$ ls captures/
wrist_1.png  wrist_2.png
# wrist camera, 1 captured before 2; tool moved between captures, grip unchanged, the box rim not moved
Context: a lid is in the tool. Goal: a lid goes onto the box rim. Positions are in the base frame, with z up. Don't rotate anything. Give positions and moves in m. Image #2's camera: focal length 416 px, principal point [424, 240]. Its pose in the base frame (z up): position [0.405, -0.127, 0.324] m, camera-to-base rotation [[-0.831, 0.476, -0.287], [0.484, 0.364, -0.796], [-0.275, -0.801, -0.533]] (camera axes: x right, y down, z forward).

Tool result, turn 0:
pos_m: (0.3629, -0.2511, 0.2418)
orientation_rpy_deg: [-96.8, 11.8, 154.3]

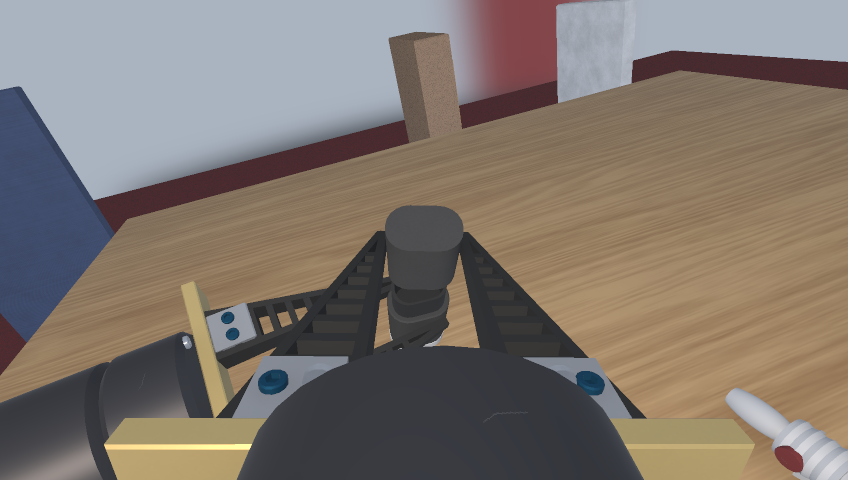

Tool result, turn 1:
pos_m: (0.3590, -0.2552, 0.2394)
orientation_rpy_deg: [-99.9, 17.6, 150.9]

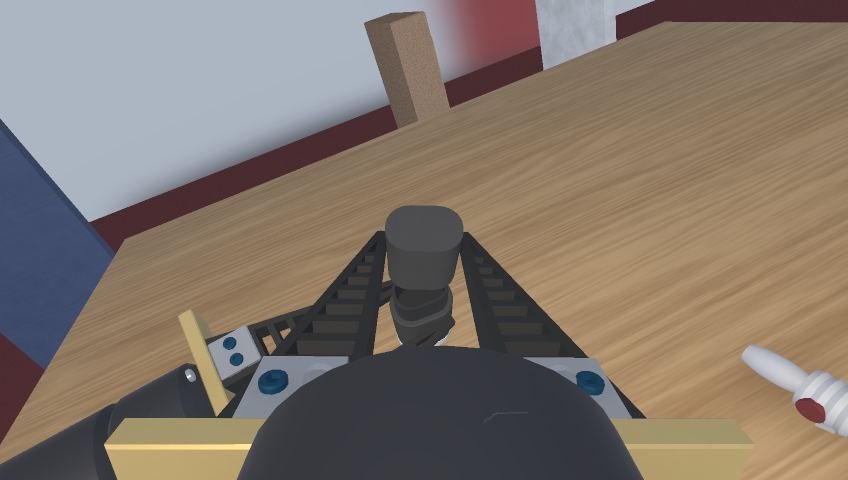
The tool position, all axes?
(0.3590, -0.2552, 0.2394)
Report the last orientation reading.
[-99.9, 17.6, 150.9]
